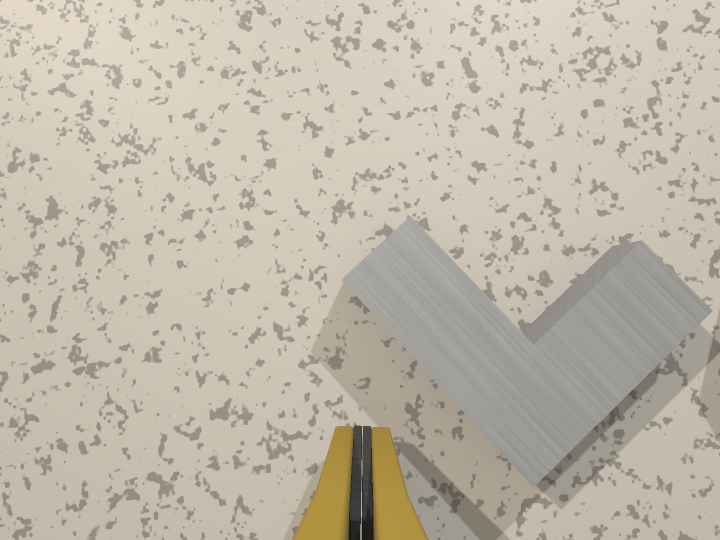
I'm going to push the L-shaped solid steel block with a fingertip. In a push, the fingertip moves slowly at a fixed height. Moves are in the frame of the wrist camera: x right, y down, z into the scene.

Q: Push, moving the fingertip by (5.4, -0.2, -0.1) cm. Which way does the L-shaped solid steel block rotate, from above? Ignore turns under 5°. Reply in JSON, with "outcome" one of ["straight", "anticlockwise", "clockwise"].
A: {"outcome": "anticlockwise"}

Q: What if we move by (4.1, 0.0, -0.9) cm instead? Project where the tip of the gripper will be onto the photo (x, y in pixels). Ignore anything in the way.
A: (511, 450)

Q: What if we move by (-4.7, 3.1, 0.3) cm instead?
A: (212, 528)
